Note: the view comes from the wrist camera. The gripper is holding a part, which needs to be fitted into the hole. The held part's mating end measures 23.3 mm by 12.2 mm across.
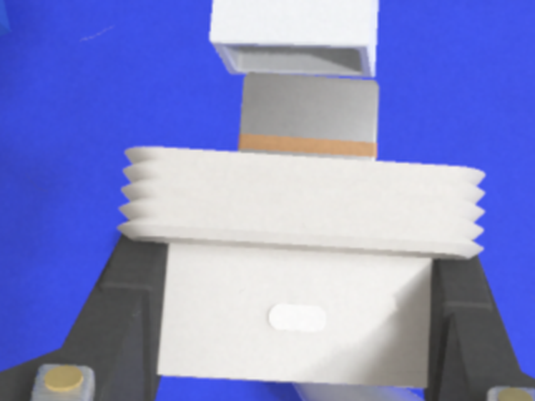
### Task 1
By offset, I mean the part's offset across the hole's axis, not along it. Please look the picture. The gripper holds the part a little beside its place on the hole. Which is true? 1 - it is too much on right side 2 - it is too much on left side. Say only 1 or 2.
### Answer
1
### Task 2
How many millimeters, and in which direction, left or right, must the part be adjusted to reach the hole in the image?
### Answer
3 mm, left
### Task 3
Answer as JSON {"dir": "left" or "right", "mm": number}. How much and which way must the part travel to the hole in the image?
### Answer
{"dir": "left", "mm": 3}
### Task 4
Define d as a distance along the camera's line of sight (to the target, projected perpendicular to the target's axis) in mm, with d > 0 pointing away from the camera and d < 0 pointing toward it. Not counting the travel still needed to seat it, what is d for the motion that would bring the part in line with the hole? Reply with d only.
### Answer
6
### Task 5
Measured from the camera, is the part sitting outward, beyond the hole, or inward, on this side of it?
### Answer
Inward
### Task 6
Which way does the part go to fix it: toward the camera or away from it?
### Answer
Away from the camera, 6 mm.
